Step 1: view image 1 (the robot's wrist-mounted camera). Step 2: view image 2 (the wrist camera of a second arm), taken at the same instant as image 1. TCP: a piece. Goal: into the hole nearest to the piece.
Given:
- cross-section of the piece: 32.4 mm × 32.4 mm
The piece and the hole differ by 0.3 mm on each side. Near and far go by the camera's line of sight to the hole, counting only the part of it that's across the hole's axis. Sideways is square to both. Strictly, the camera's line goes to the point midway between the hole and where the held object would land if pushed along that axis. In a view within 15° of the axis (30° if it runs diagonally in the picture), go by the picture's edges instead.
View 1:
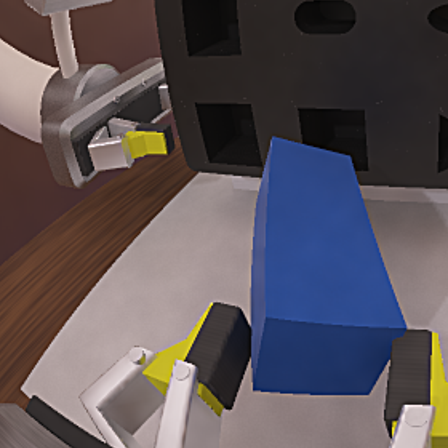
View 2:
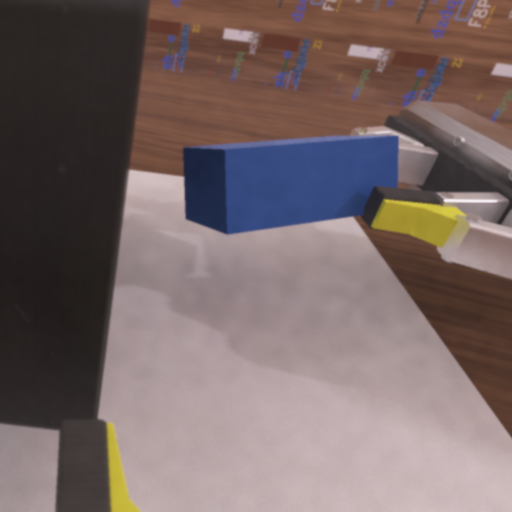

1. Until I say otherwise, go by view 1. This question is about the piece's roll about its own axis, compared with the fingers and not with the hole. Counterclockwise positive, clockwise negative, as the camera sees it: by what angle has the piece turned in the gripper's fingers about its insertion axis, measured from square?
-23°
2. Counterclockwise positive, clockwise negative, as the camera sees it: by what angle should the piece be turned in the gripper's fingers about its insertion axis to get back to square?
23°
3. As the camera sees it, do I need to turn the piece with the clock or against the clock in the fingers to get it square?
against
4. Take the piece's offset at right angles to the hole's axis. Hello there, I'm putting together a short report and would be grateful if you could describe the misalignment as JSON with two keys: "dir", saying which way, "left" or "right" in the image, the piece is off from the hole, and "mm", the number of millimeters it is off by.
{"dir": "left", "mm": 3}
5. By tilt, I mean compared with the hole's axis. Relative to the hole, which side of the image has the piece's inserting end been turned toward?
Left
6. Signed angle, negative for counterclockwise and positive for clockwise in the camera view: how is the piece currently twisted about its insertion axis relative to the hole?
24°
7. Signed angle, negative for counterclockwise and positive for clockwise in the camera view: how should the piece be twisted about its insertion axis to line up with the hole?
-24°
